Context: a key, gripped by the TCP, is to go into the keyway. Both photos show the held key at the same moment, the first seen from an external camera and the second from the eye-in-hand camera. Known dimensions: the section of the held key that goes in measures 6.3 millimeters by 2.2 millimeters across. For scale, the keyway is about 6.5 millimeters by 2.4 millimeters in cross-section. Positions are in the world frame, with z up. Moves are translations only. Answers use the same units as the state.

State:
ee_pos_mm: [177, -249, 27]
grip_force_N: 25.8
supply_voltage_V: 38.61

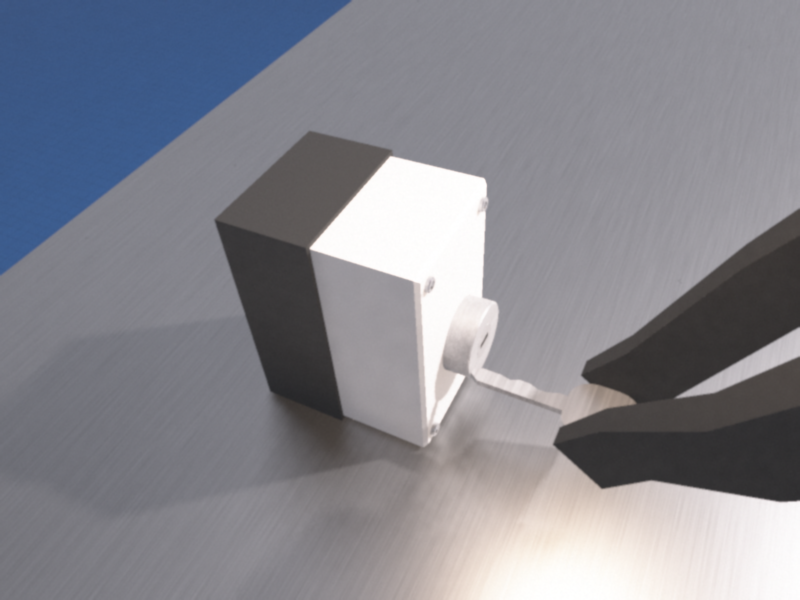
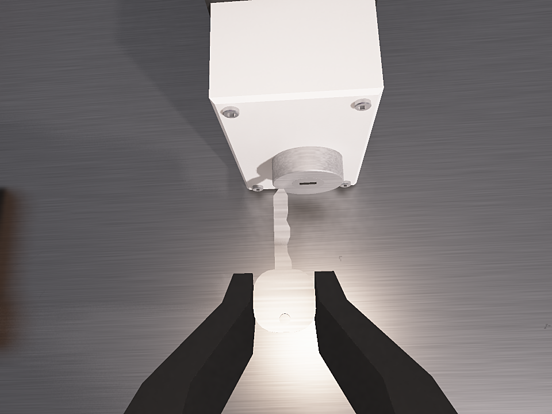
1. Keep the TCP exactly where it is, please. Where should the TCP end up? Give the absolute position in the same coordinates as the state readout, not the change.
[177, -249, 27]
